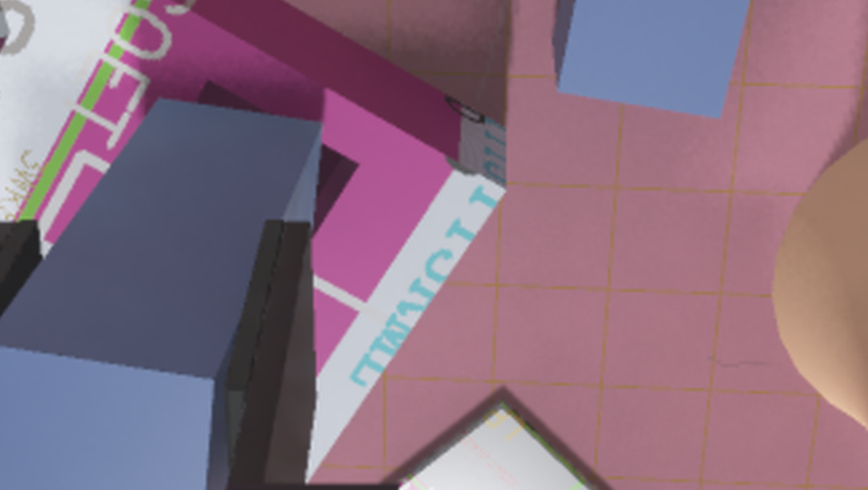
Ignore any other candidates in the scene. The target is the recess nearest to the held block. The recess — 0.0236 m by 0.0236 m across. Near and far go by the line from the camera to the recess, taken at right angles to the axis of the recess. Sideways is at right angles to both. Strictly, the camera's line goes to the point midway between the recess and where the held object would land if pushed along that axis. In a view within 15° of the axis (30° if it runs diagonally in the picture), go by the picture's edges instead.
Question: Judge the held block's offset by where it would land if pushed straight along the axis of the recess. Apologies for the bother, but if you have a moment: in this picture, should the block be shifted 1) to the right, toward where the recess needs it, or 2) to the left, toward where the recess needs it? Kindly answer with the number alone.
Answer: 1
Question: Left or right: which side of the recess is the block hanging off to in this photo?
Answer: left
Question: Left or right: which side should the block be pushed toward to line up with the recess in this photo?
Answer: right
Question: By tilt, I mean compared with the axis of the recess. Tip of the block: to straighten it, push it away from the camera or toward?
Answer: Away
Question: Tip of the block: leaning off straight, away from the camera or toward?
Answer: Toward
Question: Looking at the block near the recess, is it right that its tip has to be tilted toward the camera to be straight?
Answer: No
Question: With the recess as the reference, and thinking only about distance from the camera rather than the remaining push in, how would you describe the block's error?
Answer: Closer to the camera than the target
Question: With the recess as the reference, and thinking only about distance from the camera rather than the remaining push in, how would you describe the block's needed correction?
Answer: Further from the camera
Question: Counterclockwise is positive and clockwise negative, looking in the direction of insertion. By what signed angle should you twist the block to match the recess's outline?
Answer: -24°
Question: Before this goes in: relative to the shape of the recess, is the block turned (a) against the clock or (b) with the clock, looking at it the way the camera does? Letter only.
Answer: a
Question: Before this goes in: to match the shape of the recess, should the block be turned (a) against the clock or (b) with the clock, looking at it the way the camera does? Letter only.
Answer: b
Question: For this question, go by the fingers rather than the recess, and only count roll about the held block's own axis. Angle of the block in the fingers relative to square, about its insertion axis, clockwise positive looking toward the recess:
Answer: +7°
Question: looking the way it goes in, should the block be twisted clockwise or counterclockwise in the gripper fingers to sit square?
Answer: counterclockwise
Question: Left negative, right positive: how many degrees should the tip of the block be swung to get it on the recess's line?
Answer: -2°
